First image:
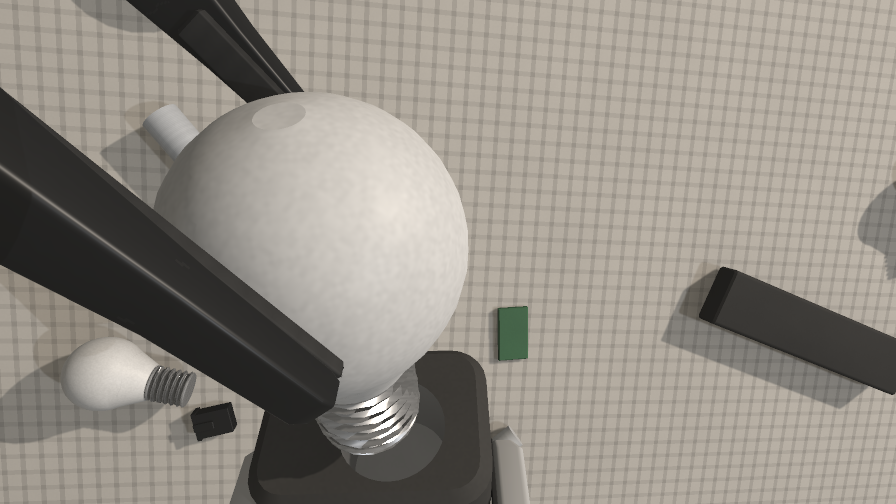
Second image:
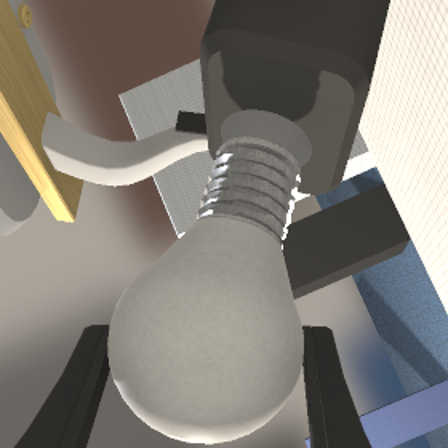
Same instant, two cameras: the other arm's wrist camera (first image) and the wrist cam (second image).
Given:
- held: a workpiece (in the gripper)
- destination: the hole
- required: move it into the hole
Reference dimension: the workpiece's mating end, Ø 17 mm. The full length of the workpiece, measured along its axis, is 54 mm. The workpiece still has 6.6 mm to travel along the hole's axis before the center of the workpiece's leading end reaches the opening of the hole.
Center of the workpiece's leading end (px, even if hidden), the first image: (370, 407)
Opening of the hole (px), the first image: (391, 426)
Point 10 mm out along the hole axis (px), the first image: (384, 398)
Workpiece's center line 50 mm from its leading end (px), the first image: (290, 151)
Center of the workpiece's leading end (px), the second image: (259, 163)
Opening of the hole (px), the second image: (265, 142)
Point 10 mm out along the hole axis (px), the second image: (253, 186)
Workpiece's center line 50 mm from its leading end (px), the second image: (186, 417)
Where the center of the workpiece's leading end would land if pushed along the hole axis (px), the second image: (267, 134)
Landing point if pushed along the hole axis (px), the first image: (375, 425)
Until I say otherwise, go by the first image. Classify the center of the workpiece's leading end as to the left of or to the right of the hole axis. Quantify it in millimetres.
Left, 2.6 mm
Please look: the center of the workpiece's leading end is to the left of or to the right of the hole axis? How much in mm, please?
Left, 2.6 mm
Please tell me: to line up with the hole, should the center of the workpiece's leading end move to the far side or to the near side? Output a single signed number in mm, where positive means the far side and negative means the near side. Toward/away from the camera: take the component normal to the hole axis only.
-1.2
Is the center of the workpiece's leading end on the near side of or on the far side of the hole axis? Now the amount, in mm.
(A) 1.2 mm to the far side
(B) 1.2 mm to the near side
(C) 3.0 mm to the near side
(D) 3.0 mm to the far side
A
